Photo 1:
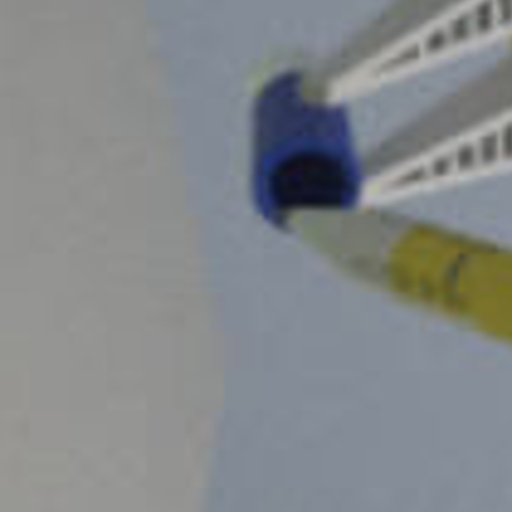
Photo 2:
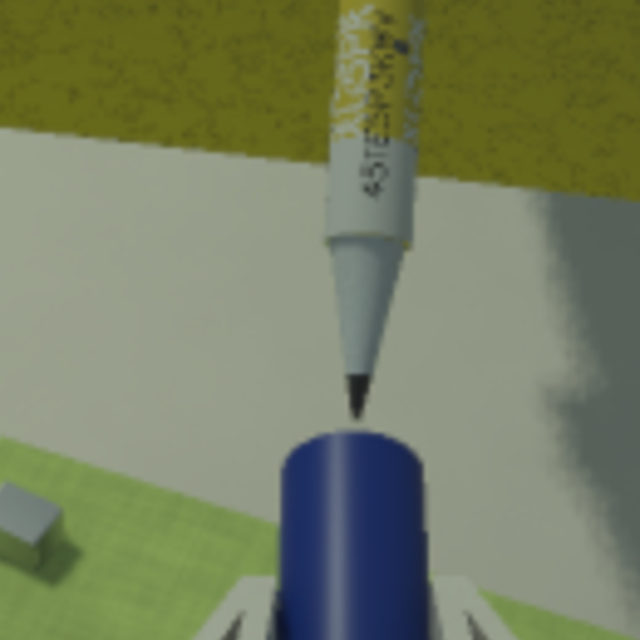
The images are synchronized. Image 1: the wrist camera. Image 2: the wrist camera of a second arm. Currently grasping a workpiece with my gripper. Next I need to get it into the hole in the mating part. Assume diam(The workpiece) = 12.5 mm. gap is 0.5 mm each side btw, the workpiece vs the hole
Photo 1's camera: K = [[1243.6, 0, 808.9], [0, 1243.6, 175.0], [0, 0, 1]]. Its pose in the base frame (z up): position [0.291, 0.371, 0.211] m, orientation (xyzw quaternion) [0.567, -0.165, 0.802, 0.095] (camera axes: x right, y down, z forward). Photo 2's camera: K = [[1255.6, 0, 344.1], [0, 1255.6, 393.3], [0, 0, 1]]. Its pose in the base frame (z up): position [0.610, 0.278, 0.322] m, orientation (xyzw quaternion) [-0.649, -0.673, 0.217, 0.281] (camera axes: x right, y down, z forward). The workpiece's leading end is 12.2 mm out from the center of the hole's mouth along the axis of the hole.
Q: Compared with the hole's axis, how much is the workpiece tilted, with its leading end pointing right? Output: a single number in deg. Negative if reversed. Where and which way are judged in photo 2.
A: -4
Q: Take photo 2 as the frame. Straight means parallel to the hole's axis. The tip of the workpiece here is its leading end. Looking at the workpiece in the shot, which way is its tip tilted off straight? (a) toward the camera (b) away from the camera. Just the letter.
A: b
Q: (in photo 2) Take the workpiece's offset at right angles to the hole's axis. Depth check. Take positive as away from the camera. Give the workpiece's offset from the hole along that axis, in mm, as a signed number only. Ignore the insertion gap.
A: +5
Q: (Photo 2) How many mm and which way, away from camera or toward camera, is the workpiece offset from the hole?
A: 5 mm away from the camera.
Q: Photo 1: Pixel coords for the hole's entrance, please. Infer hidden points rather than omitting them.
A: (307, 187)
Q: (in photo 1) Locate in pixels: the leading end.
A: (276, 212)
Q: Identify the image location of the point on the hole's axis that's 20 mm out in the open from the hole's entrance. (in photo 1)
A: (311, 230)
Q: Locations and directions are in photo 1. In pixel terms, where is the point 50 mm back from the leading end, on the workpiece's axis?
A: (475, 283)
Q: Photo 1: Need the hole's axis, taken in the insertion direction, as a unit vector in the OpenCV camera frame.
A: [-0.38, -0.34, 0.86]
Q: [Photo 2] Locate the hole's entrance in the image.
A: (352, 471)
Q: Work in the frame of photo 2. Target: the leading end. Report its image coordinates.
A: (356, 419)
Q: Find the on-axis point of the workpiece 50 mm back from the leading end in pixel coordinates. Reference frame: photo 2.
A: (378, 73)
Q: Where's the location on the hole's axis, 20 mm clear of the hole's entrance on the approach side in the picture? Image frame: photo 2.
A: (352, 353)
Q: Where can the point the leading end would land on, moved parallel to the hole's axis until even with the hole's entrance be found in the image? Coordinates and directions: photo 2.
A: (356, 493)
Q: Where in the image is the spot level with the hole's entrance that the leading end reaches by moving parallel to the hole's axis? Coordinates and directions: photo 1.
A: (275, 187)
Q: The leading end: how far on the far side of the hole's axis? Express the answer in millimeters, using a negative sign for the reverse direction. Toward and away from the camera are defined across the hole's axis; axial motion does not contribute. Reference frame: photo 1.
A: 0
